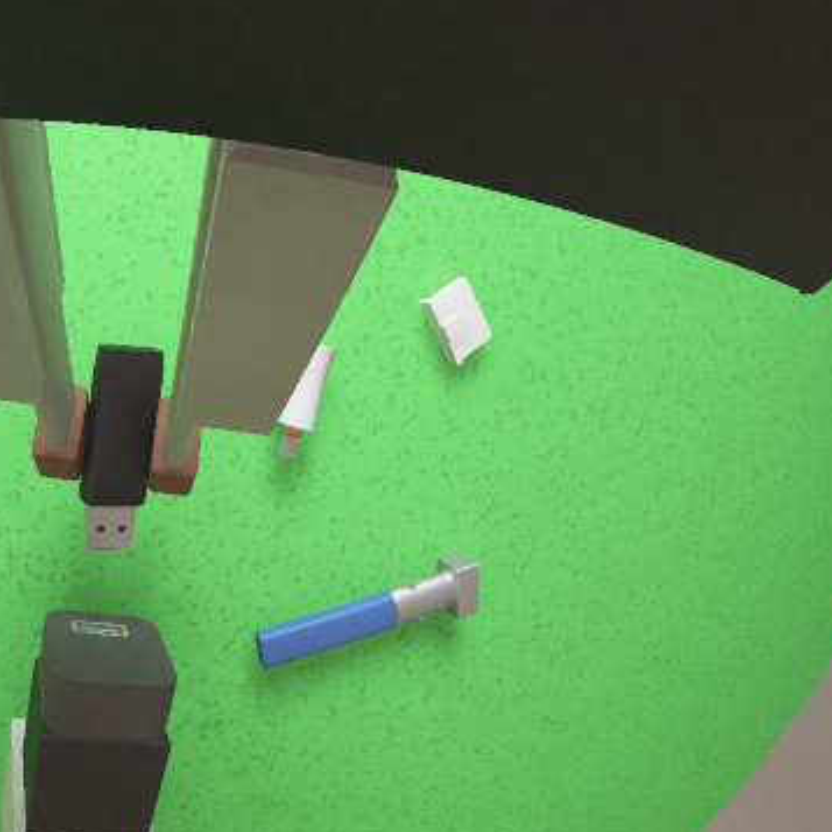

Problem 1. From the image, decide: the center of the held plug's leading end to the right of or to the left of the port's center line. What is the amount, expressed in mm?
2.1 mm left
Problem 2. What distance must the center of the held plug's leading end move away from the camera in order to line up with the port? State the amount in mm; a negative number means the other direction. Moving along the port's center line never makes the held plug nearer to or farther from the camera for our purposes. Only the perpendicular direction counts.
-0.5
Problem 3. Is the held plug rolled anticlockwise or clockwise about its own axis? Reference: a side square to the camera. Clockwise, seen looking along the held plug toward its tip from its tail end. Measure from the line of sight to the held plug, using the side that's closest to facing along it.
Anticlockwise
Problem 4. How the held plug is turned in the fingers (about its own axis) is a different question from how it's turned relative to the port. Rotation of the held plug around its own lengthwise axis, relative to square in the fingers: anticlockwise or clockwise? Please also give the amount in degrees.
22° anticlockwise
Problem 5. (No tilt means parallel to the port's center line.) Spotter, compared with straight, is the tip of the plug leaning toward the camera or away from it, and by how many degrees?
Away from the camera, 6°
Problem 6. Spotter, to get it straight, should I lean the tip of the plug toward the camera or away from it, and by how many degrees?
Toward the camera, 6°
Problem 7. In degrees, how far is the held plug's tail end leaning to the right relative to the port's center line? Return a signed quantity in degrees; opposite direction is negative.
-2
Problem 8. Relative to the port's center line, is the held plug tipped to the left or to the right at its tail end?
Left
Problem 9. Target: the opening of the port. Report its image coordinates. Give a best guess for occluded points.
(99, 628)
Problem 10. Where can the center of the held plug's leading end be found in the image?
(105, 546)
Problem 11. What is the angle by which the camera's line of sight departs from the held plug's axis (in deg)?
65
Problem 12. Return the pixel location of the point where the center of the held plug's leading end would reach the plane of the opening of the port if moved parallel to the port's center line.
(91, 626)
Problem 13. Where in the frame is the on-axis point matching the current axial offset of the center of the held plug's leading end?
(114, 548)
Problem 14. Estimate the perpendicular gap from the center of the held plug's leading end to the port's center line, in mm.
2.2
